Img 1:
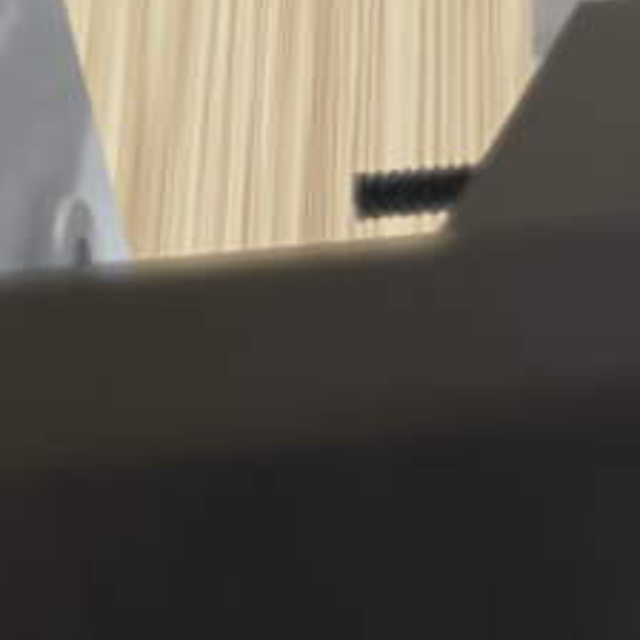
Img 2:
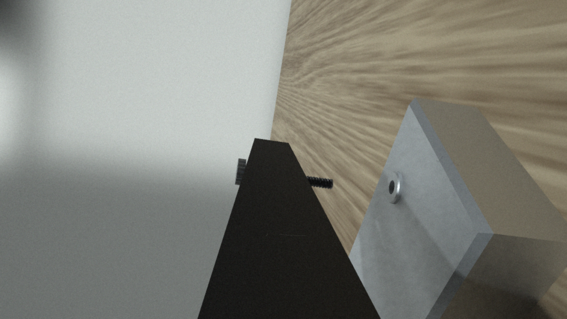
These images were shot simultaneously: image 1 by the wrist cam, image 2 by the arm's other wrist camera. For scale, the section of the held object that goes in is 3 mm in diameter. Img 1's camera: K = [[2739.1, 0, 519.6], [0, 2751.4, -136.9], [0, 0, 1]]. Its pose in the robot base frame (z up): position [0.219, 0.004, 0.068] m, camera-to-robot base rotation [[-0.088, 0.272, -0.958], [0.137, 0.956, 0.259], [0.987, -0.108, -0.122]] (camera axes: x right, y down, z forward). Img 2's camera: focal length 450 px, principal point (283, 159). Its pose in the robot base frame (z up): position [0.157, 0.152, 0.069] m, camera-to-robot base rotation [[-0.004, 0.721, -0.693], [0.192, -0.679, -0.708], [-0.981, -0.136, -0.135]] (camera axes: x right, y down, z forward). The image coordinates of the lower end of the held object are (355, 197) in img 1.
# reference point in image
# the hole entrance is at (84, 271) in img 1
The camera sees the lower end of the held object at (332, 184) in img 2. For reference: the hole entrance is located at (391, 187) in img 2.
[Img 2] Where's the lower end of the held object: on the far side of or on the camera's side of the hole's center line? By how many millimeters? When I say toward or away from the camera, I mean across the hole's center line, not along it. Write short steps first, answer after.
Img 2: tip at (332, 184), hole at (391, 187)
Img 1: tip at (355, 197), hole at (84, 271)
Let g be the gap along the axis, d the offset away from img 2's camera, and s the offset downward in img 2
s ≈ 1.4 mm
In img 2 it looks 16.1 mm out along the axis: 0.93 g + 0.37 d = 16.1
In img 1 it looks -2.7 mm across the axis (down is positive): -0.94 d - 0.34 s = -2.7
Solving: g = 16.4 mm, d = 2.4 mm
Final answer: 2.4 mm to the far side
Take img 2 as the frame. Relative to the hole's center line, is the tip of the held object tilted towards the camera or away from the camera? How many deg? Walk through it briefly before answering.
If it were straight, the held object would be seen about 76° from end-on
It's seen about 76° from end-on
Its back end leans 76 - 76 = 0°
Final answer: 0 degrees
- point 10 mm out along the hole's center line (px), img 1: (252, 255)
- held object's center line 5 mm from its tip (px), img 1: (441, 189)
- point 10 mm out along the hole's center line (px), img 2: (357, 182)
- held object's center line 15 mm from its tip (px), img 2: (279, 177)
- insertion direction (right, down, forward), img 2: [0.98, 0.14, 0.14]
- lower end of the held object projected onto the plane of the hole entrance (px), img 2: (387, 191)
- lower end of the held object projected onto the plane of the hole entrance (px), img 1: (78, 224)
